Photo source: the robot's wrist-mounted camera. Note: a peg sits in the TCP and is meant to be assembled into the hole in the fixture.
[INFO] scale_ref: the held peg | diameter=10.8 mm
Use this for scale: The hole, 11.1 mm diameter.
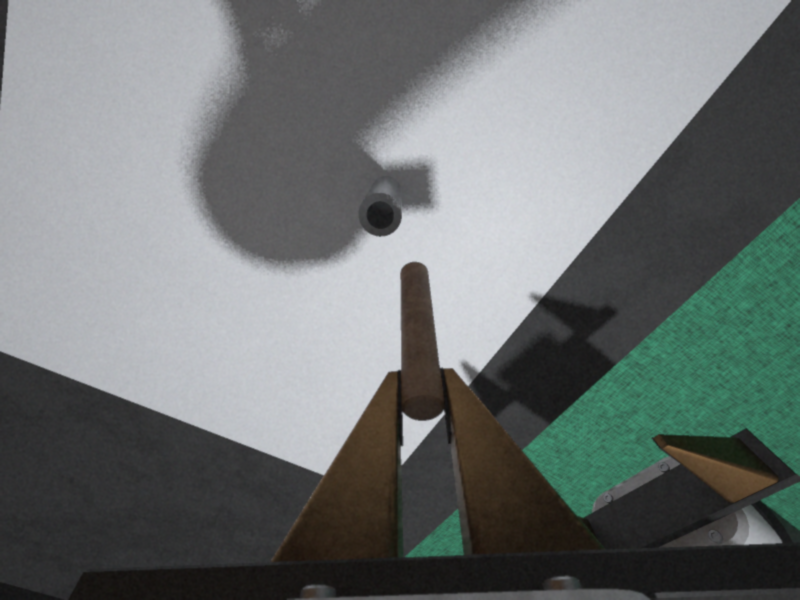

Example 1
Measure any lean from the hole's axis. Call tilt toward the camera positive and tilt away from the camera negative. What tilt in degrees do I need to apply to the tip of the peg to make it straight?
-14°
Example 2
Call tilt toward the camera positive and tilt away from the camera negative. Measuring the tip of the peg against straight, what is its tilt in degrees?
+14°
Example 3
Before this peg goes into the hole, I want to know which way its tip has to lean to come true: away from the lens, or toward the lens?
Away from the lens
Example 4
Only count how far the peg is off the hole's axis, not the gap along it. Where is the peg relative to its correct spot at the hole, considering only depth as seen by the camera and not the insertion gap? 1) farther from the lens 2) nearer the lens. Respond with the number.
1
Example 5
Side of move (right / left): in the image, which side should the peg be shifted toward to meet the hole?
Left
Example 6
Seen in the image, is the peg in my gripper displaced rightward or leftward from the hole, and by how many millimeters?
Rightward, 14.2 mm
